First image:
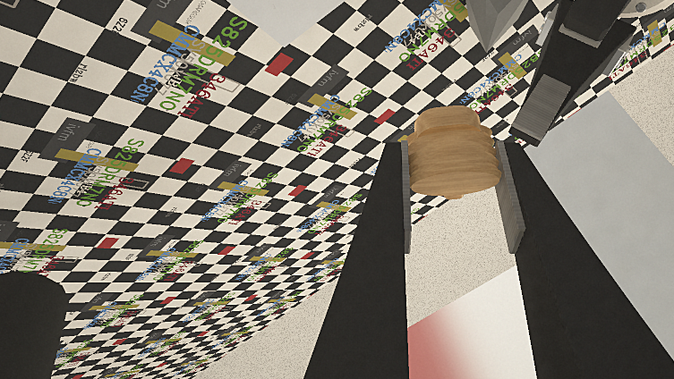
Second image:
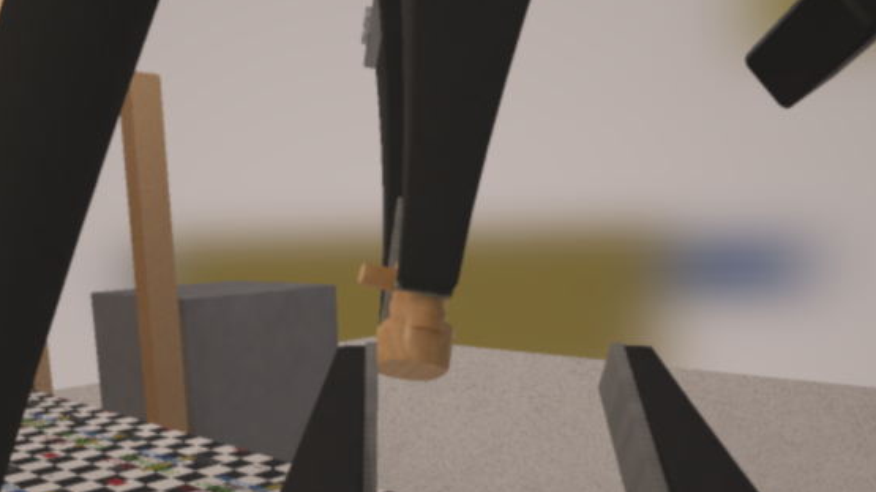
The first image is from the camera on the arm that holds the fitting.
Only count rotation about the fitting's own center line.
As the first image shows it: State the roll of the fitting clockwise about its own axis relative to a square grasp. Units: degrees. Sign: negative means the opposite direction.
-8
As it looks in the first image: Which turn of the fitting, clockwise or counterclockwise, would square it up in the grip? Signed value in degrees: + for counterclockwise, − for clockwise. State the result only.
-8
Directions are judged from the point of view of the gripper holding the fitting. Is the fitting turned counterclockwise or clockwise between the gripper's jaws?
Counterclockwise
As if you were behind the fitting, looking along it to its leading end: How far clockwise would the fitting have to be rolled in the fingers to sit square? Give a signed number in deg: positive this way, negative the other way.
8
